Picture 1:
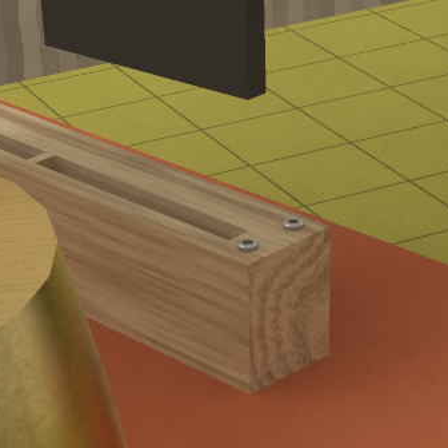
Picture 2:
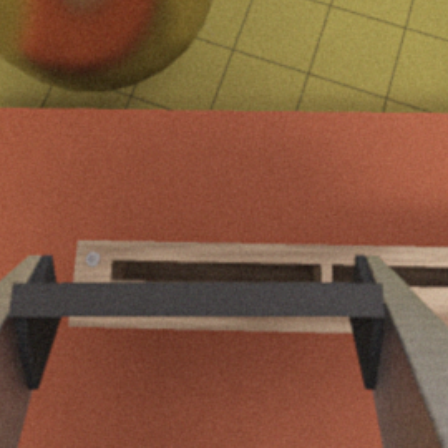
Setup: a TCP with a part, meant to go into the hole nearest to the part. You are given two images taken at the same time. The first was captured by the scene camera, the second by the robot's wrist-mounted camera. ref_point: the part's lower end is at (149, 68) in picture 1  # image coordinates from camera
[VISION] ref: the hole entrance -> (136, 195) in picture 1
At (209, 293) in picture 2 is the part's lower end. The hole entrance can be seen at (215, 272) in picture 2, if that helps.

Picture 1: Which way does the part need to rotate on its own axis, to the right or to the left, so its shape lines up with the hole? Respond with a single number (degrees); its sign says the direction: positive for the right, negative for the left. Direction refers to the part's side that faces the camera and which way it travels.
-1
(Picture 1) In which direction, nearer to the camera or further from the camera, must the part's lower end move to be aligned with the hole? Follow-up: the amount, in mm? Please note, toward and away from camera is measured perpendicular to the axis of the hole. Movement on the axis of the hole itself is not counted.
3.6 mm nearer
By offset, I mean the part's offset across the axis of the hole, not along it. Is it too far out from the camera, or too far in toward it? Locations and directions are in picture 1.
Too far out from the camera, 3.6 mm.
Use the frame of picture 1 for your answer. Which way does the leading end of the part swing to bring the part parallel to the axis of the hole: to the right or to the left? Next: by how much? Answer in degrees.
0°
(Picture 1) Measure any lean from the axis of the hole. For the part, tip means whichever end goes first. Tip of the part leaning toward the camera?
Yes
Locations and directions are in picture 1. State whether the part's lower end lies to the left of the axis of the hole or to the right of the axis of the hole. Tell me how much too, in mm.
4.3 mm right
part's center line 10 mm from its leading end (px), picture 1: (146, 21)
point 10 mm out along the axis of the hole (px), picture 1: (134, 152)
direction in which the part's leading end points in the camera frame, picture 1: [0.08, 0.84, 0.53]
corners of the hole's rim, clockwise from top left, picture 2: (111, 259), (321, 263), (322, 285), (110, 280)
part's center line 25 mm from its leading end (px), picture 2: (205, 295)
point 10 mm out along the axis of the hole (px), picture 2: (213, 271)
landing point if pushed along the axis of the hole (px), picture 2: (214, 292)
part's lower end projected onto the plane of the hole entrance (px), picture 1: (155, 187)
